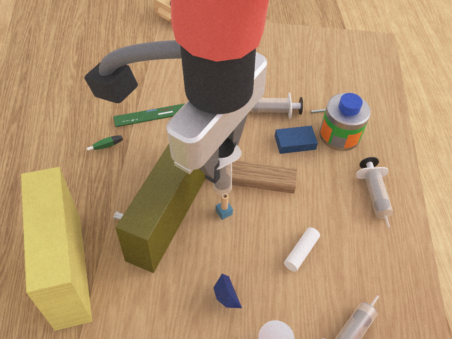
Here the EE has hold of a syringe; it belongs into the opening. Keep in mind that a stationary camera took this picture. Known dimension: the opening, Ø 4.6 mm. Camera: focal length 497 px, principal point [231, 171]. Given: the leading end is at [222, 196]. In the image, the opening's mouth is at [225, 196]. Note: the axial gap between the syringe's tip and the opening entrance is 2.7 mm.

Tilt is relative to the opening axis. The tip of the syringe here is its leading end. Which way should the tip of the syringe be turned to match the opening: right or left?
Left

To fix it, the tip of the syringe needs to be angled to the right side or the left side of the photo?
It needs to be angled to the left side.

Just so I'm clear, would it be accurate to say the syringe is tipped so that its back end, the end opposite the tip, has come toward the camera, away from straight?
Yes

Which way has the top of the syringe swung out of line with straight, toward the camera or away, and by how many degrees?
Toward the camera, 3°

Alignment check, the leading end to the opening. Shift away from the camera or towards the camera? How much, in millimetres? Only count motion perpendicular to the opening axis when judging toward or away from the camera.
2 mm away

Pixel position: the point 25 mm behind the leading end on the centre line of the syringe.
[222, 184]

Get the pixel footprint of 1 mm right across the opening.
0.9

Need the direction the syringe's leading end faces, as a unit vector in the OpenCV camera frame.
[-0.01, 0.55, 0.84]

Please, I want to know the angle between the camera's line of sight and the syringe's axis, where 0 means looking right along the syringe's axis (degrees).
30

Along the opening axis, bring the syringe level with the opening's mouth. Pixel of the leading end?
[222, 197]

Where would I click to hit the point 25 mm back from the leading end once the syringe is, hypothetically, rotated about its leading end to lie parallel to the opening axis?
[223, 183]

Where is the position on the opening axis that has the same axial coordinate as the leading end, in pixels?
[225, 194]
